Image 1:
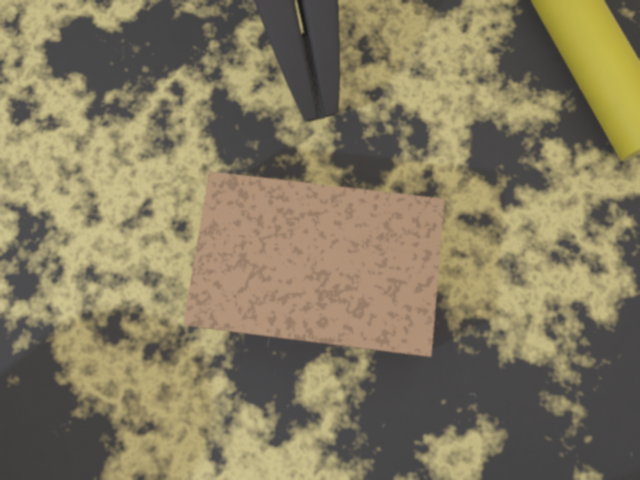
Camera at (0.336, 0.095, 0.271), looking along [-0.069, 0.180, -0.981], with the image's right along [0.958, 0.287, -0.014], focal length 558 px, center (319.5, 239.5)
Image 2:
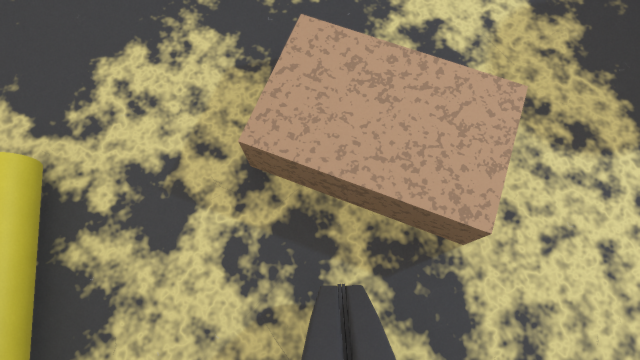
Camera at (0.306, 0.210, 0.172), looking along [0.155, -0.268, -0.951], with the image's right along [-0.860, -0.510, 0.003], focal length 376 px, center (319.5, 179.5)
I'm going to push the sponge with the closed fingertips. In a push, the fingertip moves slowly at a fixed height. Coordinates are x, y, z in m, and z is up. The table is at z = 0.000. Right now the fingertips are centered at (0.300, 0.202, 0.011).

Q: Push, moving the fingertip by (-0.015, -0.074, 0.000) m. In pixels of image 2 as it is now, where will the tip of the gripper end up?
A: (450, 165)

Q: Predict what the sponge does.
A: It slides, and turns counterclockwise by about 30° (seen from above).

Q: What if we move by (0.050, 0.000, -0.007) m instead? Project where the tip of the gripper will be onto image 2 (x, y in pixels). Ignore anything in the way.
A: (242, 234)

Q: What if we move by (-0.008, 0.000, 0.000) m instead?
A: (358, 304)

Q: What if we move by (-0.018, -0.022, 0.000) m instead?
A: (403, 269)
